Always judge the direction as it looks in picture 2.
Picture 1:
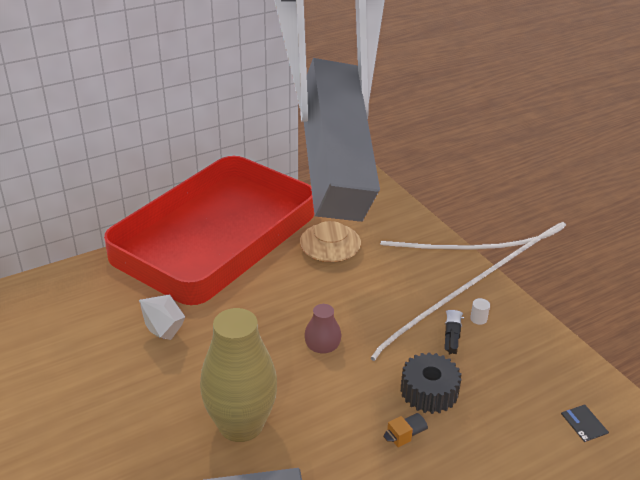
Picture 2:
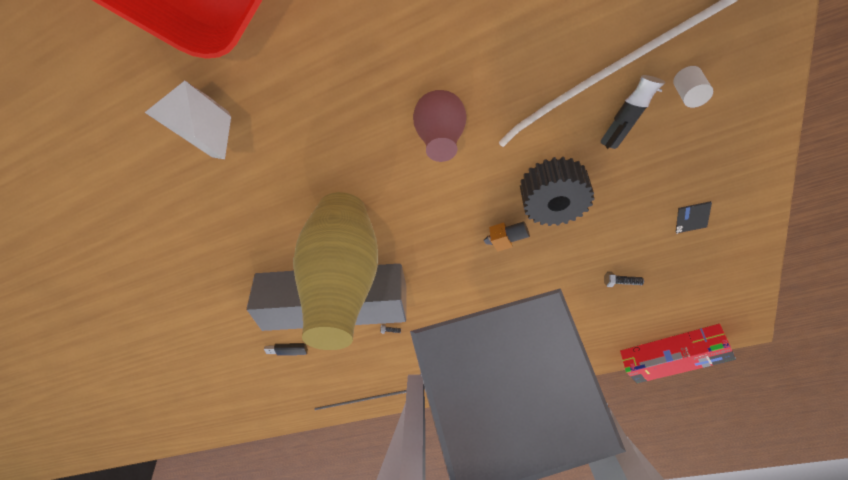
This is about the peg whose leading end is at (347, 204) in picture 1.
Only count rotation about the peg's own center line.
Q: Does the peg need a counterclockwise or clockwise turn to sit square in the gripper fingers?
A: Clockwise
